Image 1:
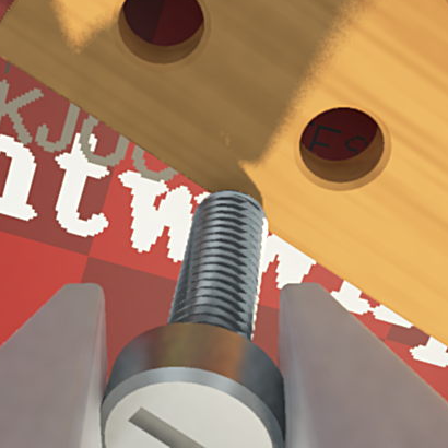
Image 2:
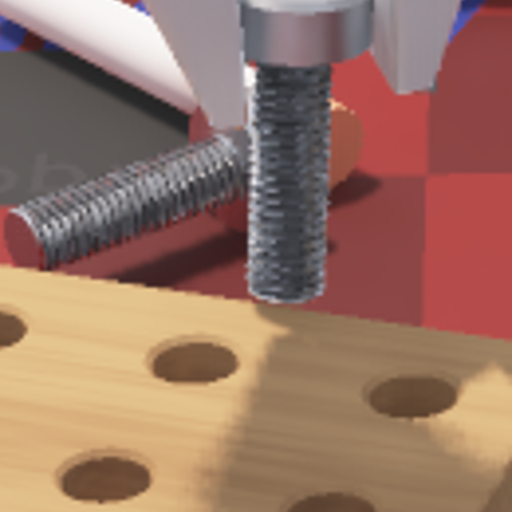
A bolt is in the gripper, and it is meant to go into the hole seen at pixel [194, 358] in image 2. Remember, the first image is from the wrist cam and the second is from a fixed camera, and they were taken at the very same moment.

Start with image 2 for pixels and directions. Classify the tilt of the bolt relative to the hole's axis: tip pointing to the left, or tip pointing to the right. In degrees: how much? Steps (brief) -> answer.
Tip at (285,290)
30 mm back along its center line: (293,66)
If it were straight, that would be at (274,76)
The difference has a component of 19.9 px to the right
At about 8.17 px/mm, that's 19.9 / 8.17 = 2.4 mm
Its back end leans asin(2.4 / 30) = 5° that way, so its tip points to the left
=> left, 5°

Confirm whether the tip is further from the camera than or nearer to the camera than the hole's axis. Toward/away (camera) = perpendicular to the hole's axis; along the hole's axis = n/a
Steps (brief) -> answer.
Image 2: tip at (285,290), hole at (194,358)
Image 1: tip at (230,219), hole at (342,148)
Let g be the gap along the axis, d the offset away from image 2's camera, and s the offset to the right in image 2
s ≈ 11.7 mm
In image 2 it looks 7.8 mm out along the axis: 0.87 g + 0.5 d - 0.01 s = 7.8
In image 1 it looks 6.4 mm out along the axis: 0.43 g + 0.81 d - 0.4 s = 6.4
Solving: g = 1.8 mm, d = 12.7 mm
=> further

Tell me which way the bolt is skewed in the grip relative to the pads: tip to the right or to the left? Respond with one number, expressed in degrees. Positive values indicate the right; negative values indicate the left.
-8

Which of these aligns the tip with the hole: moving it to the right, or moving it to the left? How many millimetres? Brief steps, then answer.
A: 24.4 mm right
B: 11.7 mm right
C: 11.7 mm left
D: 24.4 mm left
Tip at (285,290), hole at (194,358)
Gap along the axis ≈ 1.8 mm
Pushed straight in, it lands at (286,302)
Its miss has a component of 94.2 px to the right
Scale that way ≈ 8.07 px/mm
Offset = 94.2 / 8.07 = 11.7 mm
=> C

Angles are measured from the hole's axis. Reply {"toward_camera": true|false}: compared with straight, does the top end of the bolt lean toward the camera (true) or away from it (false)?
{"toward_camera": false}
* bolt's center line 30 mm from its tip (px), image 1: (202,370)
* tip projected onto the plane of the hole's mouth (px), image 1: (230,213)
